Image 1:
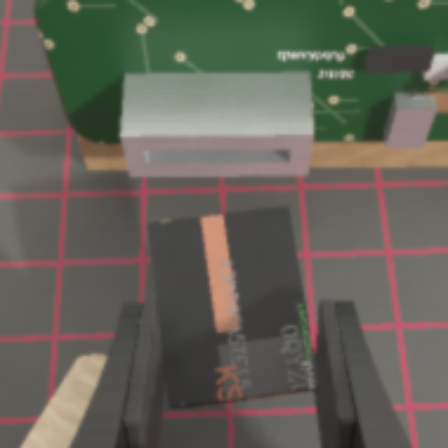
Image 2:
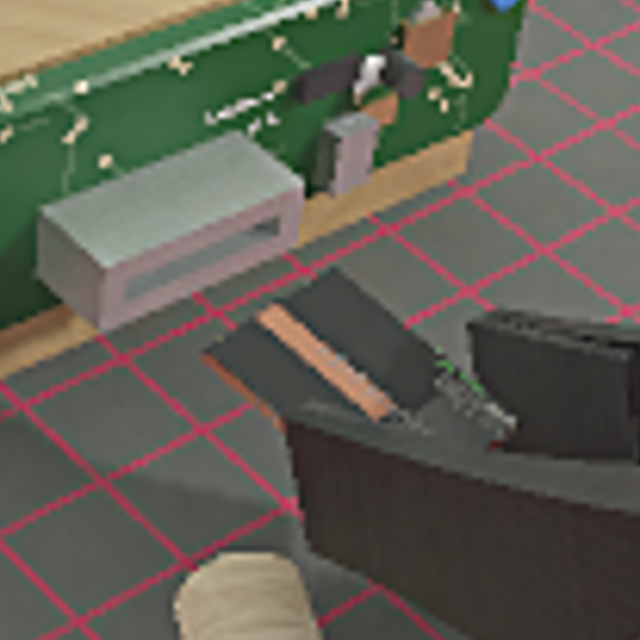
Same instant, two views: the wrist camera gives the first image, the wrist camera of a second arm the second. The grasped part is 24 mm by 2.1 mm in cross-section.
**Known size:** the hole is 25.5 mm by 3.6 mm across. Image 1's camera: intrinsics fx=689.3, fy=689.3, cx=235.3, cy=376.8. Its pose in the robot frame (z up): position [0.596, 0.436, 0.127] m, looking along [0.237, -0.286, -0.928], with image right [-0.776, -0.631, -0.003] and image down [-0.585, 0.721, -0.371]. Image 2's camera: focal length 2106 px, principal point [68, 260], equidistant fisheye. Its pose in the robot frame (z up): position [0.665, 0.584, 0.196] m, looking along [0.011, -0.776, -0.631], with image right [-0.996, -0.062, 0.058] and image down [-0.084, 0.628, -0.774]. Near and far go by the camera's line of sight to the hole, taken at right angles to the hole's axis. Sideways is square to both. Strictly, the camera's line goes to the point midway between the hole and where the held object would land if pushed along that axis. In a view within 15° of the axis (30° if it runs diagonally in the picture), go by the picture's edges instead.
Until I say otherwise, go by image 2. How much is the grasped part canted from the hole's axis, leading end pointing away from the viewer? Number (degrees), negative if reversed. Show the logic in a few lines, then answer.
If it were straight, the grasped part would be seen about 58° from end-on
It's seen about 69° from end-on
Its back end leans 69 - 58 = 11° away from the viewer, so its leading end points toward the viewer
Final answer: -11
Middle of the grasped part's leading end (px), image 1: [218, 216]
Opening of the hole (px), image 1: [218, 156]
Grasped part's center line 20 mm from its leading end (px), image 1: [234, 327]
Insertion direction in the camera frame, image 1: [-0.01, -0.93, 0.37]
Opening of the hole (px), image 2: [204, 257]
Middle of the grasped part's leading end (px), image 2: [268, 310]
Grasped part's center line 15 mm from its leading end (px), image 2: [355, 385]
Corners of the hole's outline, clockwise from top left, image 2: [126, 280], [282, 213], [278, 235], [124, 302]
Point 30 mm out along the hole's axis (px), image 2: [361, 392]
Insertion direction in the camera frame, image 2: [-0.59, -0.54, 0.61]
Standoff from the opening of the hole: 12.5 mm
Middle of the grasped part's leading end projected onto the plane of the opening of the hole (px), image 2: [204, 256]
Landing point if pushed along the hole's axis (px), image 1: [218, 156]
